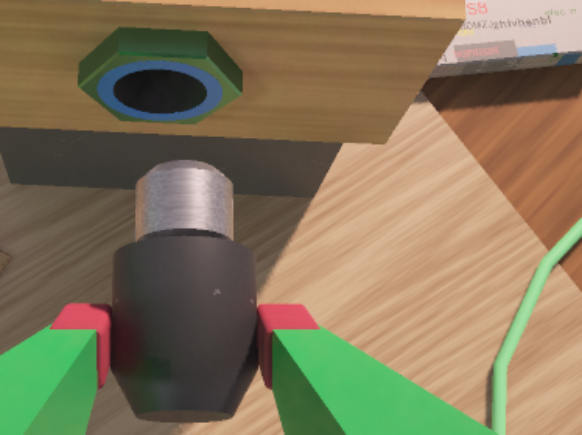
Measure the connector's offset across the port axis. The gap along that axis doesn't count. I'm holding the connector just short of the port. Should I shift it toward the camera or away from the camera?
I should shift it away from the camera.
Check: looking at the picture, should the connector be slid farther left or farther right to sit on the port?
Farther left
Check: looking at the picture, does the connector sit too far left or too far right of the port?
Too far right
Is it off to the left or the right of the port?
right
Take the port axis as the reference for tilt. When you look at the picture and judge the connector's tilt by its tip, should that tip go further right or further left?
The tip should go further right.
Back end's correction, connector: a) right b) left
b
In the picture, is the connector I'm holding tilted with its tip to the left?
Yes
